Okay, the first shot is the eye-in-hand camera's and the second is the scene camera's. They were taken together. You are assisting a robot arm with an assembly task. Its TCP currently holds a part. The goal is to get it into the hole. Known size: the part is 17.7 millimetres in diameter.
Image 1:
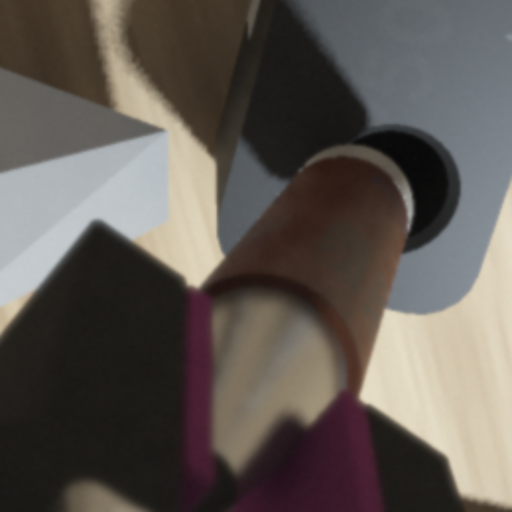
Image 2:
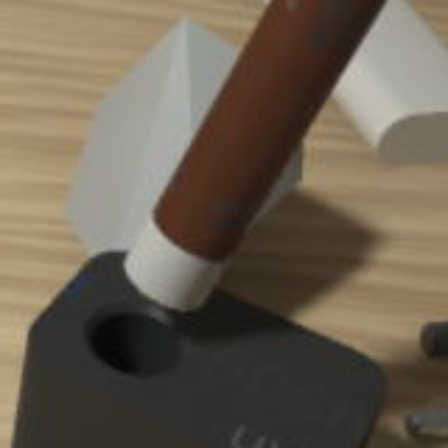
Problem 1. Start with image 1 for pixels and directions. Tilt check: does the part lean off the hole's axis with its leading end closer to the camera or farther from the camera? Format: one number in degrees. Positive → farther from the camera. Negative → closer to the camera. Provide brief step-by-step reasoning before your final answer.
Leading end at [351, 205]
50 mm back along its center line: [313, 273]
If it were straight, that would be at [387, 380]
The difference has a component of 111.1 px closer to the camera
At about 7.75 px/mm, that's 111.1 / 7.75 = 14.3 mm
Its back end leans asin(14.3 / 50) = 17° that way, so its leading end points farther from the camera
Answer: 17

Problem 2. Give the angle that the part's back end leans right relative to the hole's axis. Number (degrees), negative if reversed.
-6

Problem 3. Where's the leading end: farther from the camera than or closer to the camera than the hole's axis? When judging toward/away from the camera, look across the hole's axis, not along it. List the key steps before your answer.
Image 1: leading end at [351, 205], hole at [388, 191]
Image 2: leading end at [163, 283], hole at [137, 338]
Let g be the gap along the axis, d the offset away from image 1's camera, and s the offset to the right in image 1
s ≈ -5.8 mm
In image 1 it looks 0.6 mm out along the axis: 0.41 g + 0.91 d + 0.03 s = 0.6
In image 2 it looks 11.6 mm out along the axis: 0.74 g - 0.11 d - 0.66 s = 11.6
Solving: g = 10.0 mm, d = -3.6 mm
Answer: closer
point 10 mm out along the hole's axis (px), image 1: [396, 218]
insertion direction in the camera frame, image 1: [0.00, -0.37, 0.93]
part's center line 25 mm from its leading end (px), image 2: [221, 184]
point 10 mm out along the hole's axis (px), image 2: [145, 300]
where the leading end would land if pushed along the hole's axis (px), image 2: [154, 320]
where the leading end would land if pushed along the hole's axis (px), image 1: [345, 178]

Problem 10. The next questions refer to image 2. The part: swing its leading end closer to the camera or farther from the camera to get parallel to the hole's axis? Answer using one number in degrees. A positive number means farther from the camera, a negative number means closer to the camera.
9

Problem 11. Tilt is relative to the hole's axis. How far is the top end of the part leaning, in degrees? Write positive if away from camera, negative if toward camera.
+9°

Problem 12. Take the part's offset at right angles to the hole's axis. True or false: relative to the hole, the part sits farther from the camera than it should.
True

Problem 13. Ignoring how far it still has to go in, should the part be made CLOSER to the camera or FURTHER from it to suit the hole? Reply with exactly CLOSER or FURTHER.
CLOSER
